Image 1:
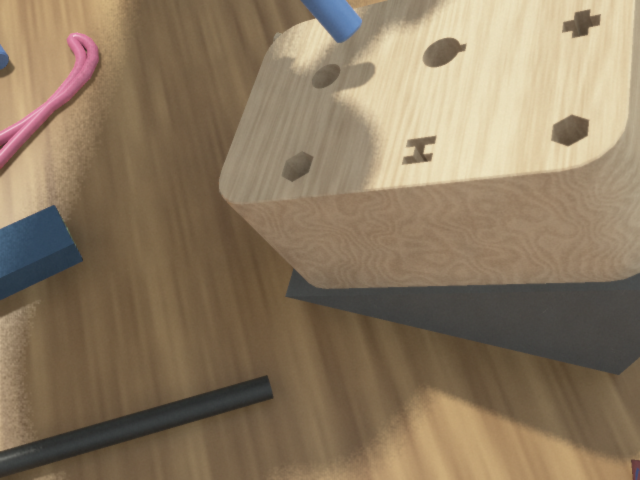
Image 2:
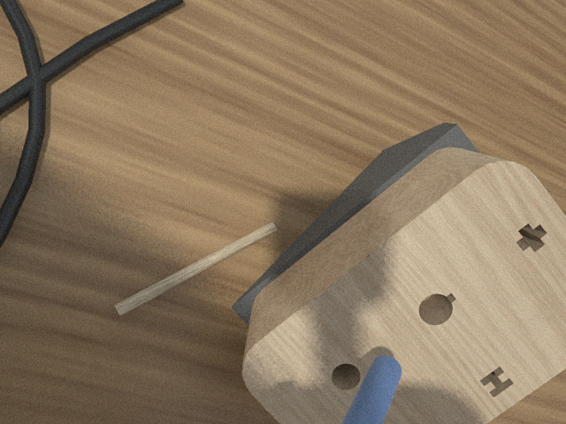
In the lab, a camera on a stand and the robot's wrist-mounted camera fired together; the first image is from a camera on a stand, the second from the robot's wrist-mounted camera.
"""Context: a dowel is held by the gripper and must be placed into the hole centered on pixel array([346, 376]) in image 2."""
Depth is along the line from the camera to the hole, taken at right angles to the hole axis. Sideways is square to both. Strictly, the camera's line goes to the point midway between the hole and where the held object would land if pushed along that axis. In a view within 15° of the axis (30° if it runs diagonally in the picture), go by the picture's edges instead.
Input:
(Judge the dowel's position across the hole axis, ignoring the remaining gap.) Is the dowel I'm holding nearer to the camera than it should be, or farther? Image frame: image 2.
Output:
It's nearer than it should be.
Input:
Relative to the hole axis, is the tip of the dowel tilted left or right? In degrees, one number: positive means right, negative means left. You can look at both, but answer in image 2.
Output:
23
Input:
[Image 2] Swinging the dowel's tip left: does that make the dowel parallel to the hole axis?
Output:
Yes
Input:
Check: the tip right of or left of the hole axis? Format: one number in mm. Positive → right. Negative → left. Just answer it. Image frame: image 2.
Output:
12.3
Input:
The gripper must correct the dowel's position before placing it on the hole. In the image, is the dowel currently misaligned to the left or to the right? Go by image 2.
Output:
To the right
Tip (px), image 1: (350, 32)
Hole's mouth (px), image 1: (325, 76)
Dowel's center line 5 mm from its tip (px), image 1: (338, 18)
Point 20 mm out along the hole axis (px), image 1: (289, 23)
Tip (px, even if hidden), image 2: (387, 368)
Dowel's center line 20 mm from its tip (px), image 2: (369, 408)
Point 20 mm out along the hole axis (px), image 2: (354, 416)
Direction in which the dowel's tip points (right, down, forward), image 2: [0.41, -0.22, 0.88]
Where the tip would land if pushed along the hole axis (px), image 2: (379, 348)
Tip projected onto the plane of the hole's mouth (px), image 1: (370, 64)
